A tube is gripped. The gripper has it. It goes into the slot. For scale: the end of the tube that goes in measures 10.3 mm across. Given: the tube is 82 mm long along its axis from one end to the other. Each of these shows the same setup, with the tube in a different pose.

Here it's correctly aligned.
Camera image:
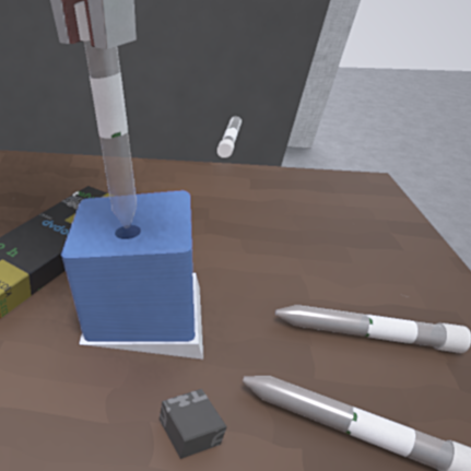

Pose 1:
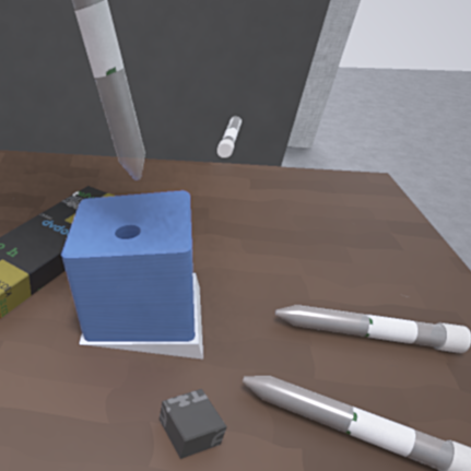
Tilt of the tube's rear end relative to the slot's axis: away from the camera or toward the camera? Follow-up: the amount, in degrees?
Away, 2°

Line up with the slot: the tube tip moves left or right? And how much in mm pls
Left, 6.7 mm
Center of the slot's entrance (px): (127, 231)

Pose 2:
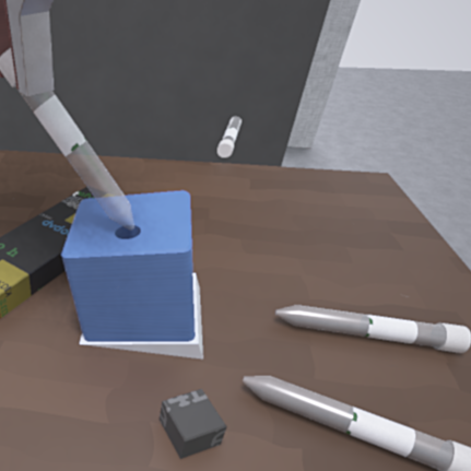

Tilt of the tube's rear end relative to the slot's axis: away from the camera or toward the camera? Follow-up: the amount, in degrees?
Away, 14°

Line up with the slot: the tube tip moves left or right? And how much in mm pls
Left, 2.0 mm
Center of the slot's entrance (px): (127, 231)

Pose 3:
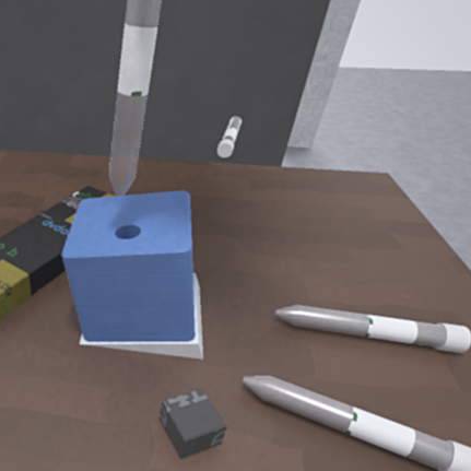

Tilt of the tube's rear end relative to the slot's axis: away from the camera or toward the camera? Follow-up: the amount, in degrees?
0°

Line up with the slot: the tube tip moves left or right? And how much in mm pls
Right, 1.4 mm
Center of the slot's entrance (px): (127, 231)

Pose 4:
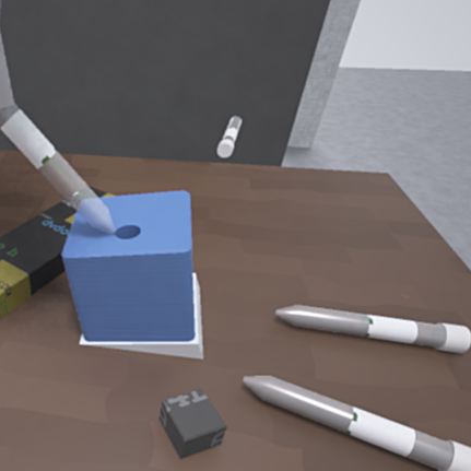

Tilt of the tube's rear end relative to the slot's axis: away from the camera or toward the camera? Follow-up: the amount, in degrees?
Away, 12°

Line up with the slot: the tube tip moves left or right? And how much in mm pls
Right, 6.3 mm
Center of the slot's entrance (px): (127, 231)

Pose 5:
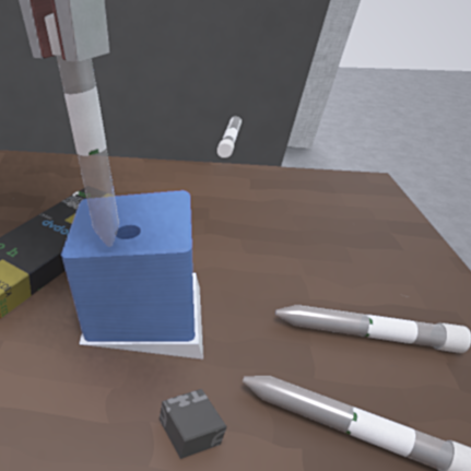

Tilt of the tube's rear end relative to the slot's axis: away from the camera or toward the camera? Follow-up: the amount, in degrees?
0°

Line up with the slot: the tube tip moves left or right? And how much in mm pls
Right, 8.2 mm
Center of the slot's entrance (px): (127, 231)

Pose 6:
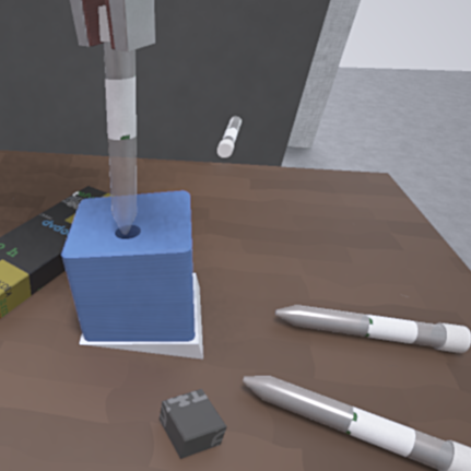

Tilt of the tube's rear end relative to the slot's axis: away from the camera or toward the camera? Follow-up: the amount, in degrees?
Away, 5°

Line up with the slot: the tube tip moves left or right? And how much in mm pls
Right, 1.2 mm
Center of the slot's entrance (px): (127, 231)

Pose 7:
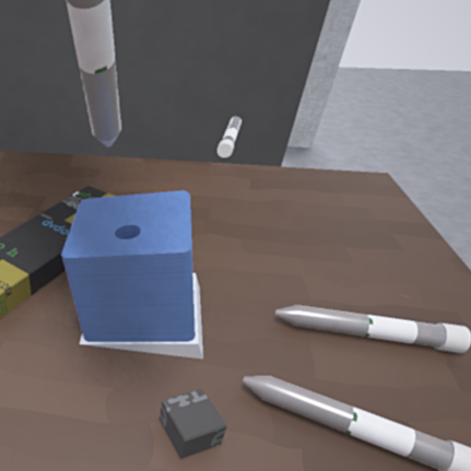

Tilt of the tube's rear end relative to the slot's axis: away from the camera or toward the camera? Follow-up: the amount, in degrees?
Toward, 34°

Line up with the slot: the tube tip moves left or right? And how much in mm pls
Right, 2.4 mm
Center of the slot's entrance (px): (127, 231)
